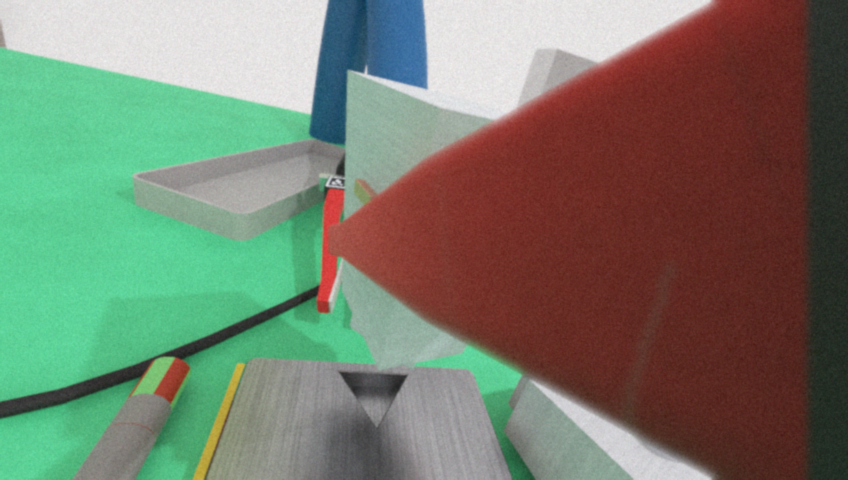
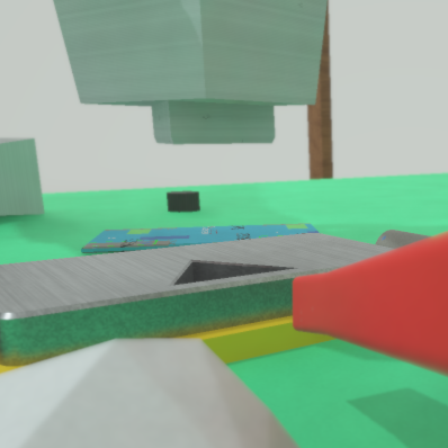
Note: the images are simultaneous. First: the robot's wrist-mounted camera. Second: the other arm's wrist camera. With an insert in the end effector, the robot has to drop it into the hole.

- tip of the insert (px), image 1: (393, 338)
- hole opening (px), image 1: (375, 389)
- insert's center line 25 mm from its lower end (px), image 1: (408, 281)
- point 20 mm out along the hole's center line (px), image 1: (384, 351)
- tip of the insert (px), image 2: (202, 143)
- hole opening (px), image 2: (220, 270)
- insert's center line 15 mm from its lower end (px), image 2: (196, 71)
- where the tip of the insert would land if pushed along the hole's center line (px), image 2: (211, 270)
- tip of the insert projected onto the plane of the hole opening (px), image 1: (379, 392)
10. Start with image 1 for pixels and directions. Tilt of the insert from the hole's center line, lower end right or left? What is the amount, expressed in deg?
0°
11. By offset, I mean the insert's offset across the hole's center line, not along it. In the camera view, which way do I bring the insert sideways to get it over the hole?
To the left
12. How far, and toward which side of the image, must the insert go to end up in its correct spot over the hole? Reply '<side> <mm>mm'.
left 1.9mm
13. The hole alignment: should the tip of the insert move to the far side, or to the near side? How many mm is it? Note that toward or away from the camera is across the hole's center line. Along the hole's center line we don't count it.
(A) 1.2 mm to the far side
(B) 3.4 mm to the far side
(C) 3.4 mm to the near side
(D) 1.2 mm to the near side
A
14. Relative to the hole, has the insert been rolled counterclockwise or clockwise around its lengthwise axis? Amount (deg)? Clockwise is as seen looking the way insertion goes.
17° counterclockwise
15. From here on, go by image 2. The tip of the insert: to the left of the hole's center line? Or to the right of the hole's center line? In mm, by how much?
2.0 mm left
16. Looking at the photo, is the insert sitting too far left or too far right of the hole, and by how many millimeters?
Too far left, 2.0 mm
